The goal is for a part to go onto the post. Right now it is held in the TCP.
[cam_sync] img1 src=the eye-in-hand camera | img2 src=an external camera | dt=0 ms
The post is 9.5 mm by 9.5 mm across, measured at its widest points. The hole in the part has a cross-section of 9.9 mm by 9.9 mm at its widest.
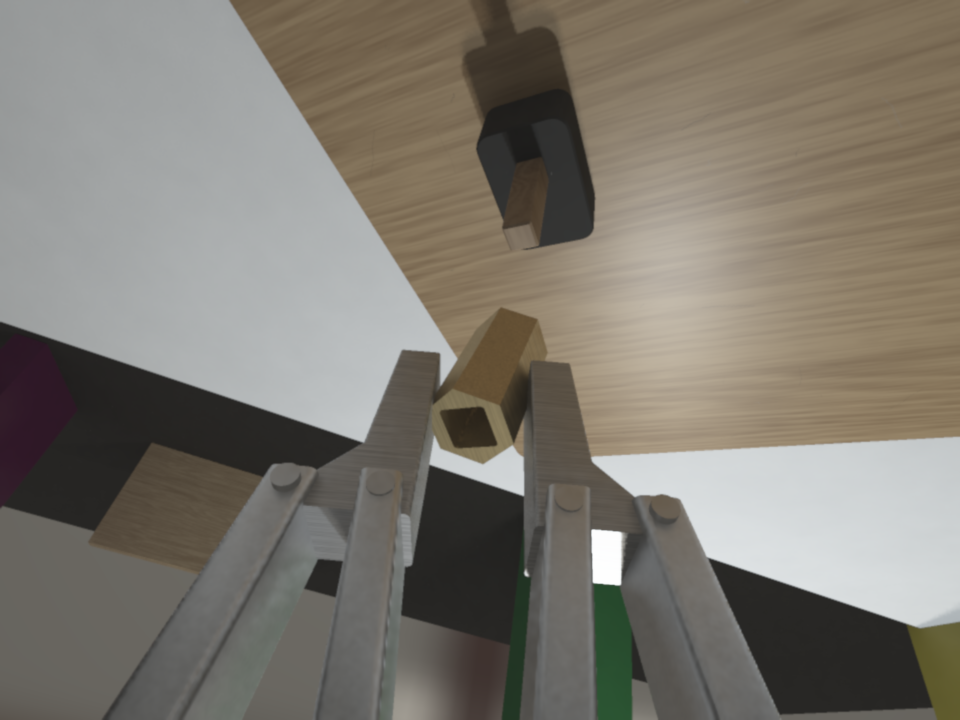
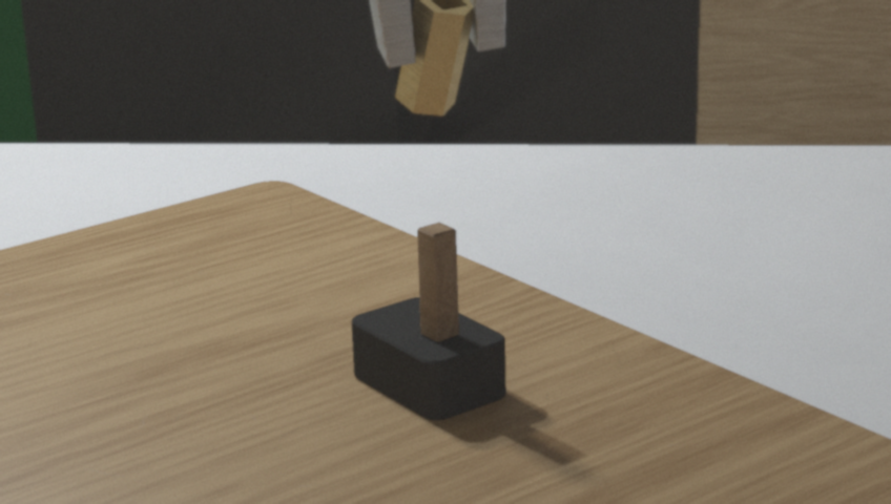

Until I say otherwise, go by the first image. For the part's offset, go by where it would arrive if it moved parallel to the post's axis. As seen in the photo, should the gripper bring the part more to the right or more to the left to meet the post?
It should bring it more to the left.

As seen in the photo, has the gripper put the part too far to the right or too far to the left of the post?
It has put it too far to the right.

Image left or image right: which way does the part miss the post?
Image right

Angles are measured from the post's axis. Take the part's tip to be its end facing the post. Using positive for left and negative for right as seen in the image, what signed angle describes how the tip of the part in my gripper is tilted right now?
-9°

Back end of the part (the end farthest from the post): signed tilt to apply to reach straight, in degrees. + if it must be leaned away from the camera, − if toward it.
16°

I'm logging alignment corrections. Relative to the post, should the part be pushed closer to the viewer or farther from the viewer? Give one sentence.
It should be pushed farther from the viewer.

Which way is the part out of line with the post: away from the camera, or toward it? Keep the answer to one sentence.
It is out of line toward the camera.

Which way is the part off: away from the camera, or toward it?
toward

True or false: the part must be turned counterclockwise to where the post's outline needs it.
False
